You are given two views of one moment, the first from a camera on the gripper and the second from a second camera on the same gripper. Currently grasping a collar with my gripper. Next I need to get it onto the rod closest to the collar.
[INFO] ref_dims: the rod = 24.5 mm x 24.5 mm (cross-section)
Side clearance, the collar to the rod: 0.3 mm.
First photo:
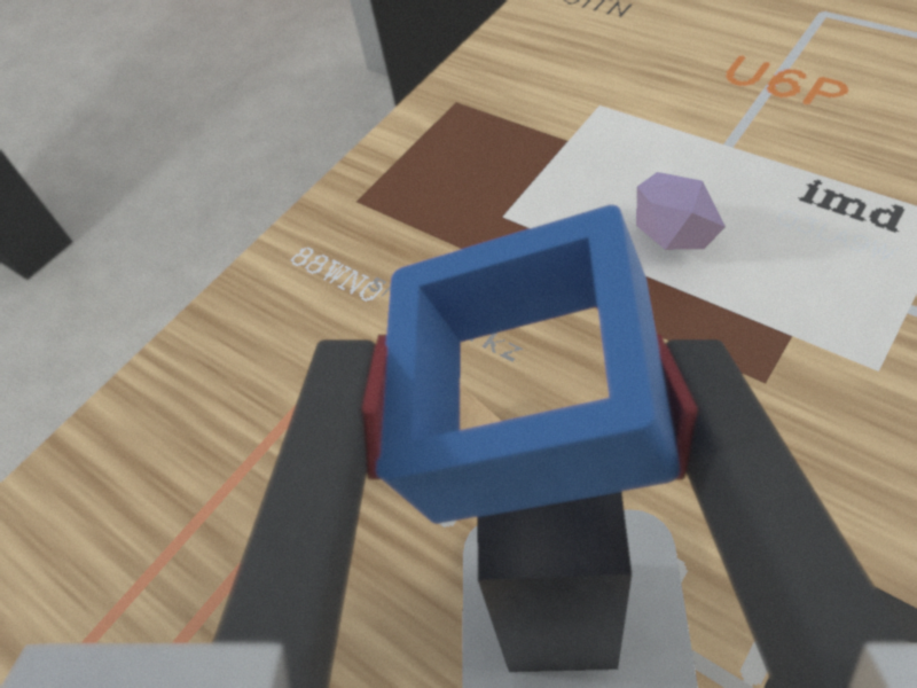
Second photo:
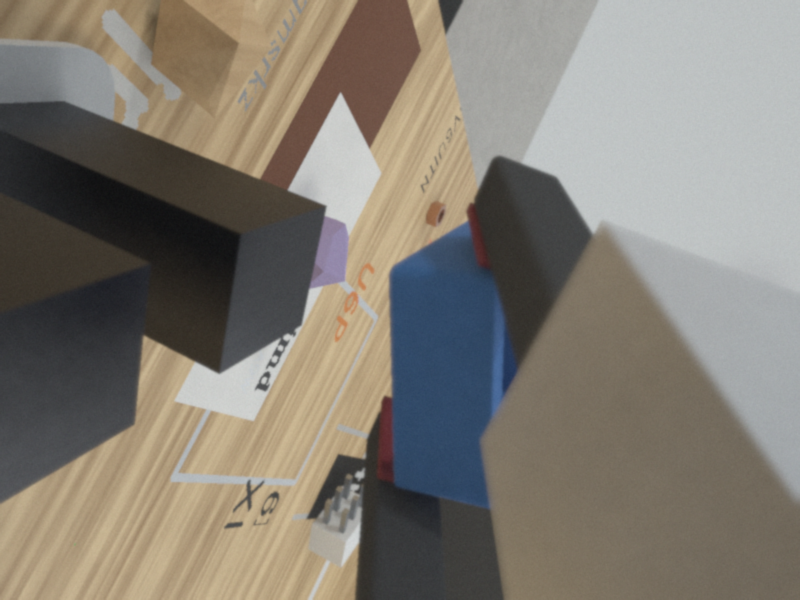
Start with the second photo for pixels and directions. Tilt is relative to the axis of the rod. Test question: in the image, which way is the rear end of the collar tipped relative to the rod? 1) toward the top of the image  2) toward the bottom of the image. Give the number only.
1
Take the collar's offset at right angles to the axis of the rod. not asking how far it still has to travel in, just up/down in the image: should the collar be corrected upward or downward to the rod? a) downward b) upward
a
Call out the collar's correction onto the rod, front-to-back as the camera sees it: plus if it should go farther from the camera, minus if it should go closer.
-4.3 mm
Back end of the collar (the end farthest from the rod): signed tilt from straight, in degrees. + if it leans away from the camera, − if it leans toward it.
-7°
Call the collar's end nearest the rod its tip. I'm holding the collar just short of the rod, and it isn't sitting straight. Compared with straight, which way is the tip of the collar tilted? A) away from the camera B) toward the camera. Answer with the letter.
A
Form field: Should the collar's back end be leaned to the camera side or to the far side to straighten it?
The back end should be leaned 7° to the far side.
